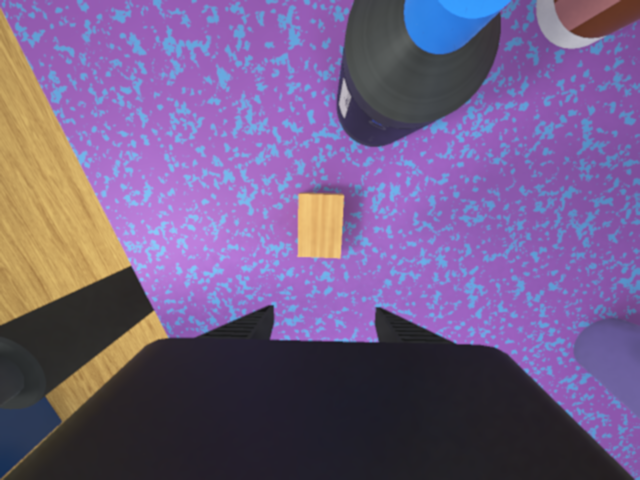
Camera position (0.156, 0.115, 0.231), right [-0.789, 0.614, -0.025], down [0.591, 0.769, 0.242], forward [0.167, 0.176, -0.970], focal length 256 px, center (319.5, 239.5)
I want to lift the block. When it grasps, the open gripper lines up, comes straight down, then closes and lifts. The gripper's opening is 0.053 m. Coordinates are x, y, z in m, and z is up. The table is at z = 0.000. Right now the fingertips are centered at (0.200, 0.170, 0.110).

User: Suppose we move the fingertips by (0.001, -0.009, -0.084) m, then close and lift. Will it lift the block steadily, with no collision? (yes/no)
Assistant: no

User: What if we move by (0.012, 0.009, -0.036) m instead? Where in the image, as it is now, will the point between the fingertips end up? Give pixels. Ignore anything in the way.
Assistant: (318, 305)

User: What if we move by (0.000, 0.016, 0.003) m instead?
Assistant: (342, 339)

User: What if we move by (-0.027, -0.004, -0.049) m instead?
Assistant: (352, 251)

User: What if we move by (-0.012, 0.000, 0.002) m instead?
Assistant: (342, 304)

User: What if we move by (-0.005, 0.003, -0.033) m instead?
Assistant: (334, 286)

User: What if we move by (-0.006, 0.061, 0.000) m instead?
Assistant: (399, 386)

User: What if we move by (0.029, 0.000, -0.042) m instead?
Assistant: (292, 305)

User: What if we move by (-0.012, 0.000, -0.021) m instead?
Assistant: (340, 285)
